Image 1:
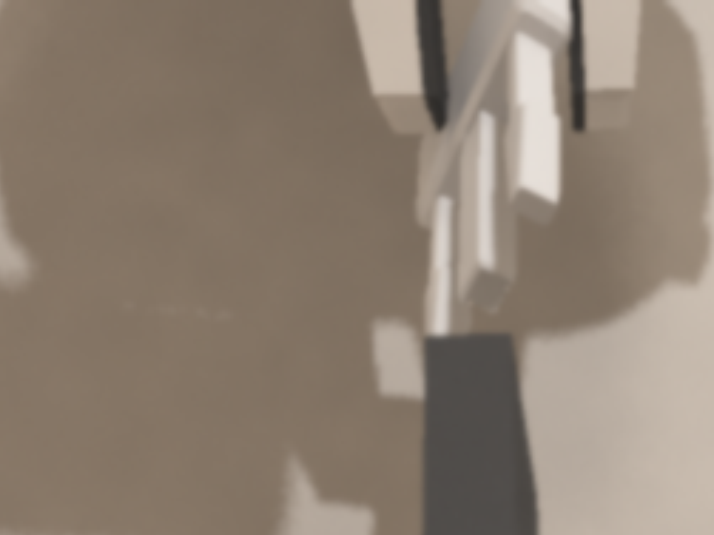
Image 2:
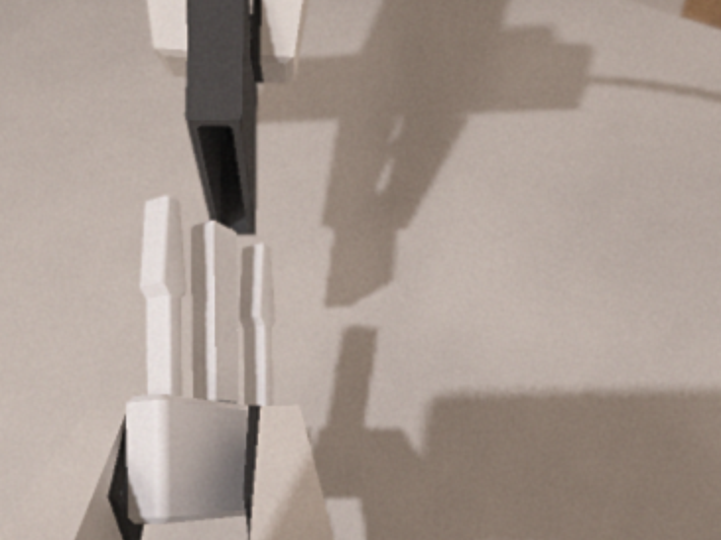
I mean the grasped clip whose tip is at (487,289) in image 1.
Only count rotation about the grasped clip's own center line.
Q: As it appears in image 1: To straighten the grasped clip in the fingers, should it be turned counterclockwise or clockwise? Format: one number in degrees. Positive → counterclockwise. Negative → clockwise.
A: 31
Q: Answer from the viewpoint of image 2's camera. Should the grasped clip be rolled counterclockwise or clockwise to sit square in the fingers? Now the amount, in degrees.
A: Clockwise, 31 degrees
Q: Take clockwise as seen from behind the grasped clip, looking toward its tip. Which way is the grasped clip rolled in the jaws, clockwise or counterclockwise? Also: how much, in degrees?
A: Counterclockwise, 31 degrees
